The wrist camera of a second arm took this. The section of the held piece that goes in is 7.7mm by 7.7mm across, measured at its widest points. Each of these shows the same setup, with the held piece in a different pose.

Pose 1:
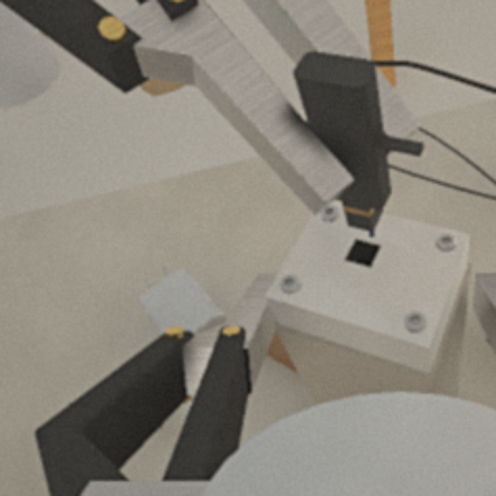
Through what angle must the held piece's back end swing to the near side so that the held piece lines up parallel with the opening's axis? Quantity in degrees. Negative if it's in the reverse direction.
-3
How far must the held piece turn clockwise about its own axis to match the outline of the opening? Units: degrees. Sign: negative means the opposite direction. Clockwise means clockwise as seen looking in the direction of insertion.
0
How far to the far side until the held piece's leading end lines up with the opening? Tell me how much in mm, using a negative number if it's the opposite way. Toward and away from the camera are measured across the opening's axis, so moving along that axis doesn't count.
-2.3
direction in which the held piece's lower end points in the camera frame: [0.13, 0.53, 0.84]
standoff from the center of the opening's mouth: 12.0 mm

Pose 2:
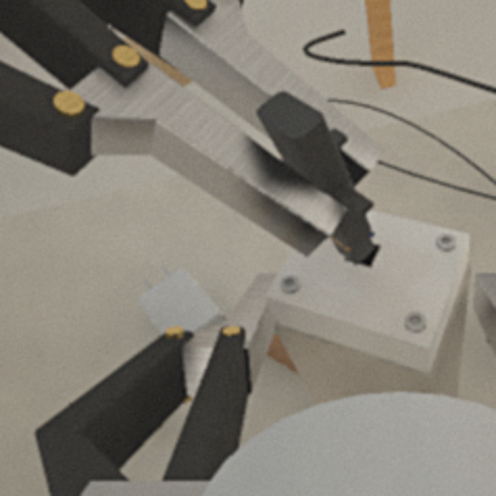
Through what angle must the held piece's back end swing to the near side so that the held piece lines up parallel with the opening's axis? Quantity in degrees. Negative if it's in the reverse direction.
-1
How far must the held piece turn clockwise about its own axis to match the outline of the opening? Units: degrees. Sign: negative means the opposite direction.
-25
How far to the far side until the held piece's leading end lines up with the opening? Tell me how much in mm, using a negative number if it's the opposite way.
+3.5
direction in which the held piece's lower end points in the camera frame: [0.26, 0.54, 0.80]
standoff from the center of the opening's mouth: 6.4 mm

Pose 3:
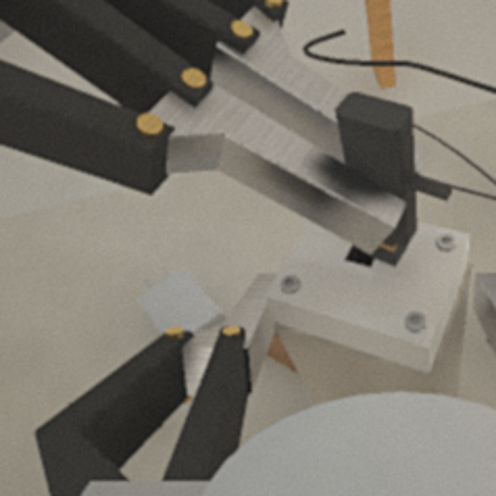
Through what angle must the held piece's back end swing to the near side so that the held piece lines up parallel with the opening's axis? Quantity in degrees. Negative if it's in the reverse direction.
0
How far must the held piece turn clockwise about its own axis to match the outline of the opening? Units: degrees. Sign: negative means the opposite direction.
-7
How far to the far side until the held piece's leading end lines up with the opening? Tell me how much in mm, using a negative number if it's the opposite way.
+3.5
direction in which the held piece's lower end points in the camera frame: [0.11, 0.58, 0.81]
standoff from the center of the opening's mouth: 2.7 mm

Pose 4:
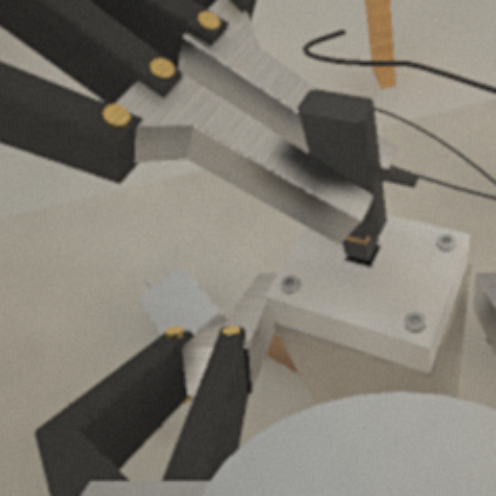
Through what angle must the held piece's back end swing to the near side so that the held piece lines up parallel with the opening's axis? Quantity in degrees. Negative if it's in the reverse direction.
0
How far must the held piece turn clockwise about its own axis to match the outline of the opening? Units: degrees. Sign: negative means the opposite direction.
0
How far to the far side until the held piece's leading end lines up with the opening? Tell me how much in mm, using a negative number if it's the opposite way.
0.0
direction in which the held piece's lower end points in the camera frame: [0.11, 0.58, 0.81]
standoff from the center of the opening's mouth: 2.7 mm

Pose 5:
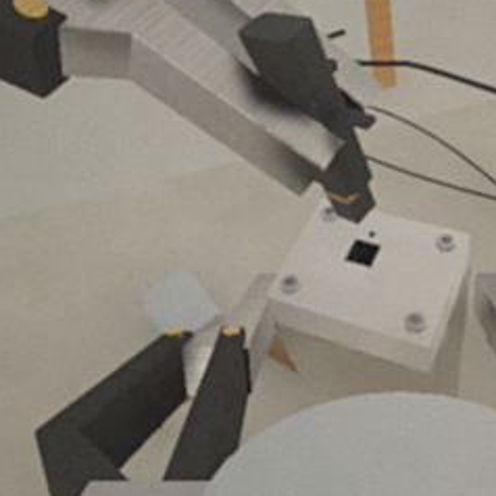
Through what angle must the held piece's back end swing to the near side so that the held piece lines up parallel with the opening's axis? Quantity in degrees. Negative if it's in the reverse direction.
+6
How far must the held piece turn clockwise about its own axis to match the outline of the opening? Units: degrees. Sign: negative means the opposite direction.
-17
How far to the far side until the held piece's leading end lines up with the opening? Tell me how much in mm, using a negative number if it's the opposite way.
+2.5
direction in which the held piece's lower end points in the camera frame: [0.29, 0.62, 0.73]
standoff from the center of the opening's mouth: 21.6 mm
